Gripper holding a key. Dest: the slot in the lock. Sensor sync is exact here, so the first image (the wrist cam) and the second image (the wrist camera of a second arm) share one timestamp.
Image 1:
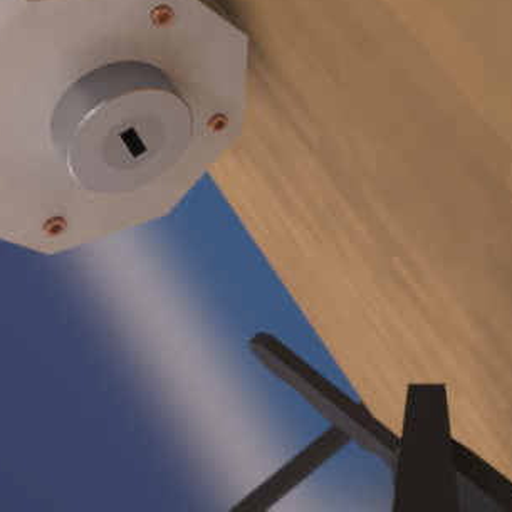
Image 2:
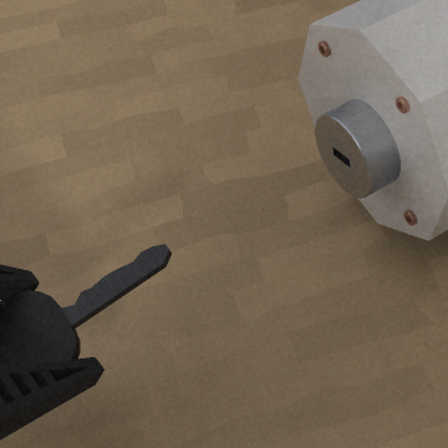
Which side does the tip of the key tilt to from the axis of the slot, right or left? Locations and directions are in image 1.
left
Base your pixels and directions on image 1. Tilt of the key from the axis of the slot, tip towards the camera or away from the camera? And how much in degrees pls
towards, 8°
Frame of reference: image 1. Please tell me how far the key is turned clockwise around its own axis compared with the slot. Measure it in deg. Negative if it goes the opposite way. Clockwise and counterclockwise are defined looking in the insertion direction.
12
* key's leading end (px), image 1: (254, 340)
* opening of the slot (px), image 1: (133, 142)
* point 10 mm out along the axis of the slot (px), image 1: (153, 172)
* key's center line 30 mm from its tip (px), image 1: (407, 465)
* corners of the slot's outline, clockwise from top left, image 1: (118, 134), (132, 126), (147, 149), (134, 158)
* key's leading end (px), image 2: (168, 248)
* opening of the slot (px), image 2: (341, 157)
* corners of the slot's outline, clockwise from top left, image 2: (332, 146), (349, 159), (350, 168), (333, 154)
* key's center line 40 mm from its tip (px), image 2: (25, 345)
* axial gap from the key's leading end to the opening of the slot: 52.6 mm
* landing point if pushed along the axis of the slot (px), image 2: (341, 155)
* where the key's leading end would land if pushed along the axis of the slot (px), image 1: (129, 144)
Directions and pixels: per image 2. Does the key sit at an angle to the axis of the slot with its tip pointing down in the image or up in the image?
up
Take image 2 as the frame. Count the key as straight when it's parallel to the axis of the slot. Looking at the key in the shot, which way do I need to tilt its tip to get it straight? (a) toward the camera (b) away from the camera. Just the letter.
b
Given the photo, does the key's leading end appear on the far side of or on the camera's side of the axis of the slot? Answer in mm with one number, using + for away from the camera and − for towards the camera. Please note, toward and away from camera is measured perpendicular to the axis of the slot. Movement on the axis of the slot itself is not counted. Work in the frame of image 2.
-0.5
